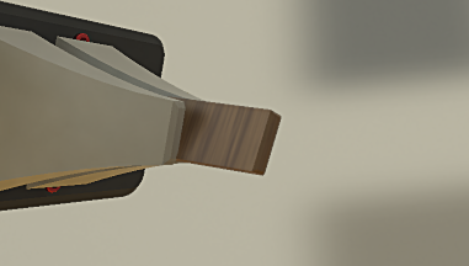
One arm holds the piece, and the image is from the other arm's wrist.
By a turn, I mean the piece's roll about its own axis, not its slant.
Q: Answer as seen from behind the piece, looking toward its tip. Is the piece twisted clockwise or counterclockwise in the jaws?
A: counterclockwise

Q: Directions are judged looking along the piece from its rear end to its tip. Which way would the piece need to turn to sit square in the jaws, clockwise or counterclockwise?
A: clockwise

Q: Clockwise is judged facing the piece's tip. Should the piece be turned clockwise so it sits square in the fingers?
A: no

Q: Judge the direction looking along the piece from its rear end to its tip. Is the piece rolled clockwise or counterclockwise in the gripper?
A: counterclockwise
